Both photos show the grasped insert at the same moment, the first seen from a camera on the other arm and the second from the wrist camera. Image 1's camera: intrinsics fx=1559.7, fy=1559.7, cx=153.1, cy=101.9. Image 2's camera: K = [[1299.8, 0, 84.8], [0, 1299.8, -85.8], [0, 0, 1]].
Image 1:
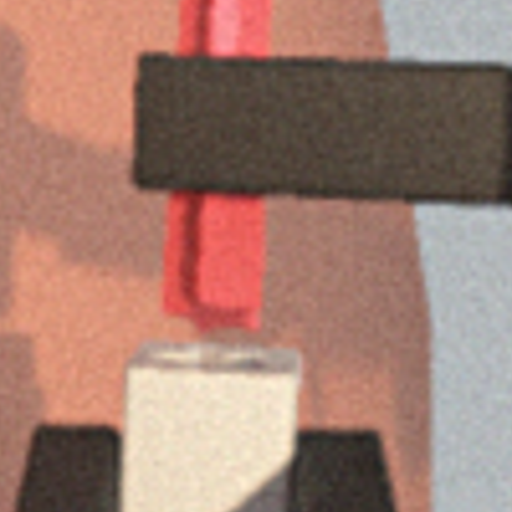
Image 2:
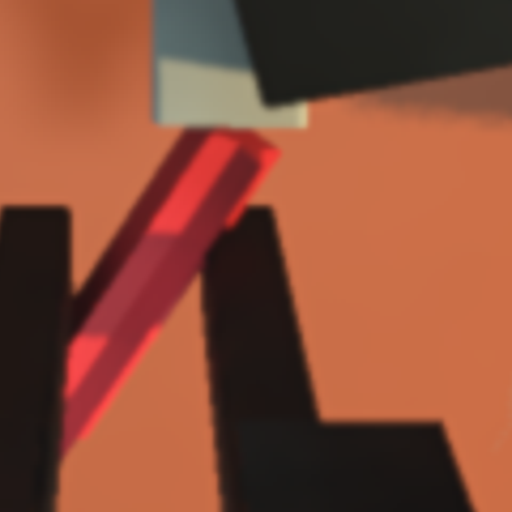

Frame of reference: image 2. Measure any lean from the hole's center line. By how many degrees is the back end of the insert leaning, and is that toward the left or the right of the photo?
30°, toward the left.
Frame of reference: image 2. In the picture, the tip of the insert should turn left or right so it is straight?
left
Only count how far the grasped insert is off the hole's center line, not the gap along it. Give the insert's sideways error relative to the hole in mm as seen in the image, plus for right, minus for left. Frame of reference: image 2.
+1.6 mm
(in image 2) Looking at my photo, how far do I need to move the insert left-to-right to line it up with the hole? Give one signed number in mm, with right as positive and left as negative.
-1.6 mm
